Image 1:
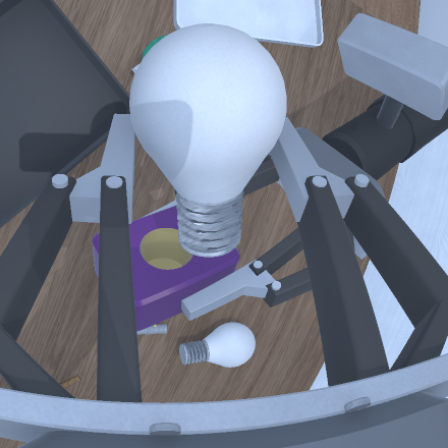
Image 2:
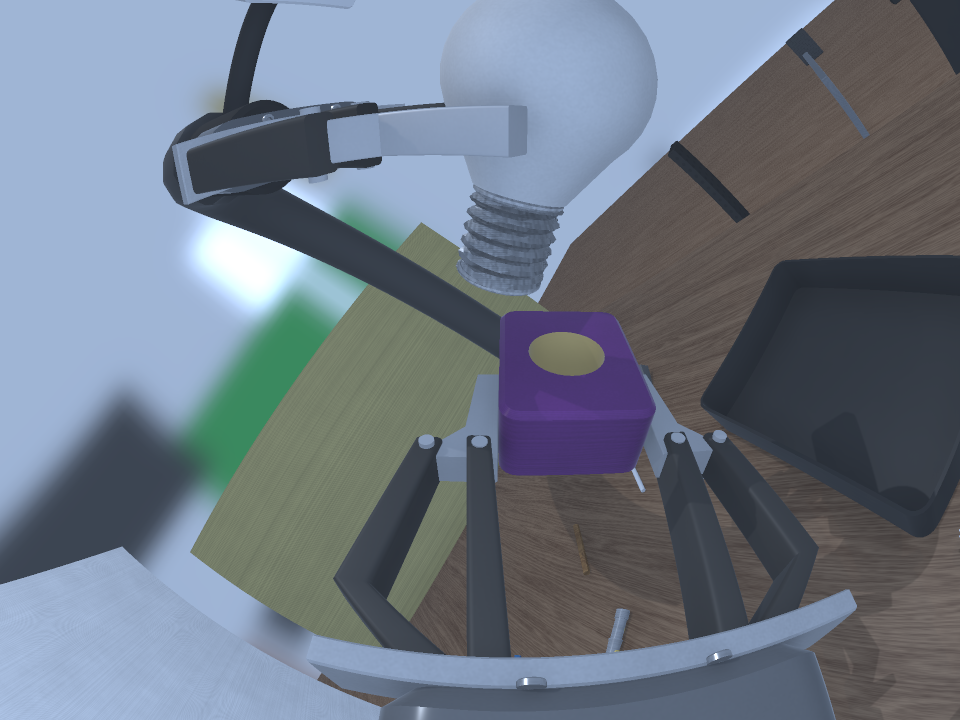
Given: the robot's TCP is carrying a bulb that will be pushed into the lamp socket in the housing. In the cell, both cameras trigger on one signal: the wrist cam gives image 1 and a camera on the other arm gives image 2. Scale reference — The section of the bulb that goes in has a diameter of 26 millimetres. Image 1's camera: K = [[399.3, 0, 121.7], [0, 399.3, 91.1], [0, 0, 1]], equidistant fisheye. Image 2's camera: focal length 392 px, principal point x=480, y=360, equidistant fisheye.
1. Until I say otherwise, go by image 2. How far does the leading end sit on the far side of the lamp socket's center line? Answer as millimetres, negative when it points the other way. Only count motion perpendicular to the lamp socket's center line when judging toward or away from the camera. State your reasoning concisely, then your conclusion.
Image 2: leading end at x=498, y=276, lamp socket at x=566, y=352
Image 1: leading end at x=209, y=238, lamp socket at x=167, y=247
Let g be the gap along the axis, d the offset away from image 2's camera, and s the offset to the right in image 2
s ≈ -22.7 mm
In image 2 it looks 19.8 mm out along the axis: 0.83 g + 0.55 d + 0.06 s = 19.8
In image 1 it looks 16.7 mm across the axis (right is positive): -0.87 d - 0.49 s = 16.7
Solving: g = 29.7 mm, d = -6.4 mm
So: -6.4
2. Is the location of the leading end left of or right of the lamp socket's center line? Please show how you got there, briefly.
Leading end at x=498, y=276, lamp socket at x=566, y=352
Gap along the axis ≈ 29.6 mm
Pushed straight in, it lands at x=499, y=359
Its miss has a component of 67.4 px left
Scale that way ≈ 2.97 px/mm
Offset = 67.4 / 2.97 = 22.7 mm
So: Left
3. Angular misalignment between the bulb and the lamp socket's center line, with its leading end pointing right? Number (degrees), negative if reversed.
-13
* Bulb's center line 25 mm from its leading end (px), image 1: x=209, y=186
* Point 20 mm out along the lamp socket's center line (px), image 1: x=170, y=220
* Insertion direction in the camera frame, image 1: [0.00, 0.87, 0.49]
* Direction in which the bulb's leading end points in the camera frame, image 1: [0.10, 0.95, 0.29]
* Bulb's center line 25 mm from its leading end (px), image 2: x=519, y=194
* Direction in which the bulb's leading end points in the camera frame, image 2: [-0.20, 0.79, 0.58]
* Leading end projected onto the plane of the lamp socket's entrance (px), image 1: x=199, y=278
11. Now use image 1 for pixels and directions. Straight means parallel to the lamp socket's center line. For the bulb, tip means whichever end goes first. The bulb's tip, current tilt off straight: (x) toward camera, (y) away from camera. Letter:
x
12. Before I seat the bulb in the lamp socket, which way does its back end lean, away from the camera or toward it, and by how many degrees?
Away from the camera, by 11 degrees.
